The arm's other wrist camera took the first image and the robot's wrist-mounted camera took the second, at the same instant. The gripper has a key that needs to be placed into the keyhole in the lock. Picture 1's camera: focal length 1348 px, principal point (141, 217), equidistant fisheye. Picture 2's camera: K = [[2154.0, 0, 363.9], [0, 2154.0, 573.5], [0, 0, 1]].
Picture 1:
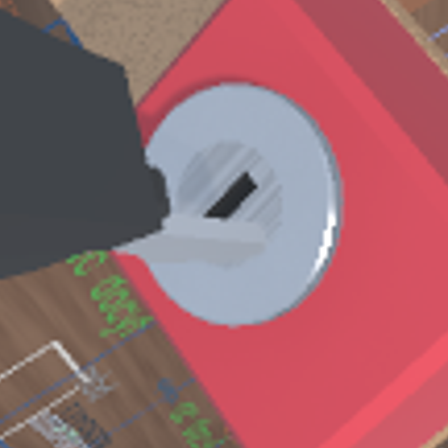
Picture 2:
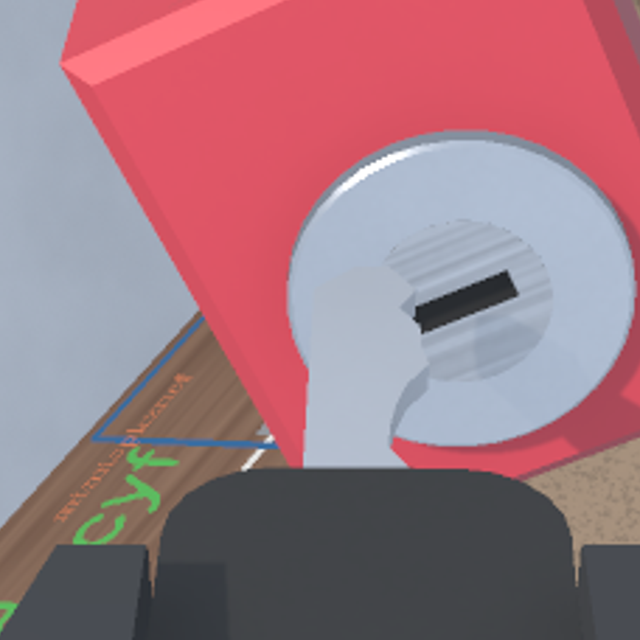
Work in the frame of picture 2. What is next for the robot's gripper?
Tilt the key's tail end 4° toward the camera, pivoting on its tip. Turn it 25° counterclockwise, as seen from its tail end. Move the key 7 mm right and 7 mm away from the camera. Then guide it straight in.
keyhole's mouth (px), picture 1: (227, 204)
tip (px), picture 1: (248, 247)
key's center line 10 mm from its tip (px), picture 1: (189, 241)
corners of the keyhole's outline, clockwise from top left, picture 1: (245, 169), (258, 186), (209, 239), (197, 222)
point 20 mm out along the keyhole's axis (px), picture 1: (111, 203)
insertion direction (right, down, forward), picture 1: [0.63, 0.00, 0.78]
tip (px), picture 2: (372, 279)
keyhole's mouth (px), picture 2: (461, 303)
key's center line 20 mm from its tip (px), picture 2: (368, 442)
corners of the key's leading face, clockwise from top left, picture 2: (355, 266), (389, 266), (389, 291), (355, 291)
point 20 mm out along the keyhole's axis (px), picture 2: (471, 442)
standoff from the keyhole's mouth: 9 mm
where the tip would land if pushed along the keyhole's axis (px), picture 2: (372, 225)
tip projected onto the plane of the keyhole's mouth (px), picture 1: (293, 245)
